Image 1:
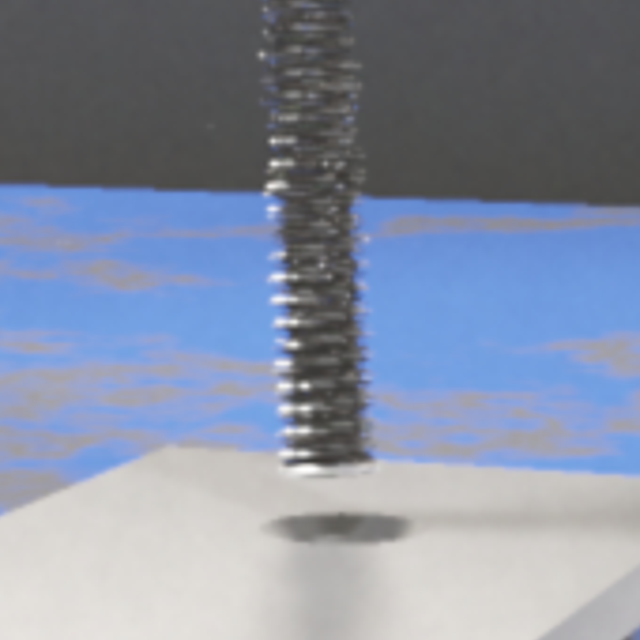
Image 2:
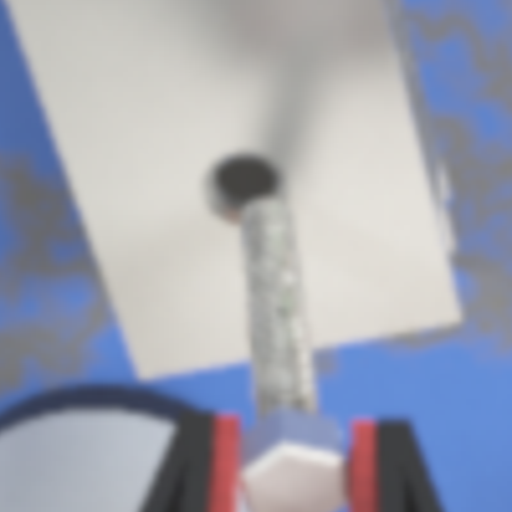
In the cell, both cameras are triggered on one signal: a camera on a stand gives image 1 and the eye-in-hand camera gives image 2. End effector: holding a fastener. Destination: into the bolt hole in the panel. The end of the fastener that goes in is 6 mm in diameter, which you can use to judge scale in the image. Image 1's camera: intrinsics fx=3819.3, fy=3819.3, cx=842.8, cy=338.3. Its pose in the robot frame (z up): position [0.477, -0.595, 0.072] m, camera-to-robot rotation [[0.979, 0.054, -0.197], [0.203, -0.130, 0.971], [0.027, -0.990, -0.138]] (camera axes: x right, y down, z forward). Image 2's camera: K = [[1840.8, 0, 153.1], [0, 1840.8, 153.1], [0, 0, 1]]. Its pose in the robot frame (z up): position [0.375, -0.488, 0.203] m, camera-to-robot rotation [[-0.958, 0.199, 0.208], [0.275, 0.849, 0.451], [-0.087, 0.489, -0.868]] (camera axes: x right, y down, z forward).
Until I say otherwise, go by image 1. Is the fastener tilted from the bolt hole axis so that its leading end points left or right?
right

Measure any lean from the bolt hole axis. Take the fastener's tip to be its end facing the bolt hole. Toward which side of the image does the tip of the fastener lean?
Right

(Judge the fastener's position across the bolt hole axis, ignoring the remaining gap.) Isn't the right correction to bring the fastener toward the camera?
Yes

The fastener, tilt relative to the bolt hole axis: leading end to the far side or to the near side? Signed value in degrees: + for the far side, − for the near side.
-5

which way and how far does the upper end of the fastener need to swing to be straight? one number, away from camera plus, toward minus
-5°

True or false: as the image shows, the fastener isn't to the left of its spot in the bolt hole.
False
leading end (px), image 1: [329, 473]
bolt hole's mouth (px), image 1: [343, 528]
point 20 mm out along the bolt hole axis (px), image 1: [346, 176]
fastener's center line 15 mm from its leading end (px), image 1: [316, 211]
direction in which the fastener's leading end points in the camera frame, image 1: [0.04, 1.00, 0.06]
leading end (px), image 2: [266, 219]
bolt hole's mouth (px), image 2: [245, 189]
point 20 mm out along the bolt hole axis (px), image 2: [236, 290]
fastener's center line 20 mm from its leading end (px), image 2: [278, 331]
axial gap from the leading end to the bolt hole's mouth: 2.6 mm
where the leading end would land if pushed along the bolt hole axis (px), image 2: [267, 207]
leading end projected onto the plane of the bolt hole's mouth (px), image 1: [329, 517]

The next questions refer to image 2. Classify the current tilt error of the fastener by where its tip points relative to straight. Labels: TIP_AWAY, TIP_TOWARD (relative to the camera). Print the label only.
TIP_TOWARD

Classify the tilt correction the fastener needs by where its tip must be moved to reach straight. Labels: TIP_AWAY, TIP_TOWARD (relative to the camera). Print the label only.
TIP_AWAY
